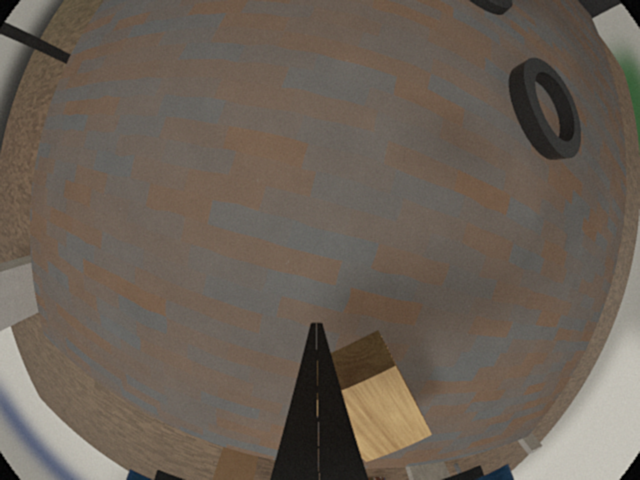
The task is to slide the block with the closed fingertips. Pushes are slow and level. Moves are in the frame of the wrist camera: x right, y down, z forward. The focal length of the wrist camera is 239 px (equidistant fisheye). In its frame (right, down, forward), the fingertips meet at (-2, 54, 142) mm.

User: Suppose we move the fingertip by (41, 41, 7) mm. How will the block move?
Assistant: It slides, and turns clockwise by about 10° (seen from above).

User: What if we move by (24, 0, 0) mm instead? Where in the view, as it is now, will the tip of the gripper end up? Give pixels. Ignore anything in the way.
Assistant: (355, 325)

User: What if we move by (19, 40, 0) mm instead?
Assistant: (344, 377)

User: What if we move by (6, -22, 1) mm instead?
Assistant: (326, 292)

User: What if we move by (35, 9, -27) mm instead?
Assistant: (381, 356)
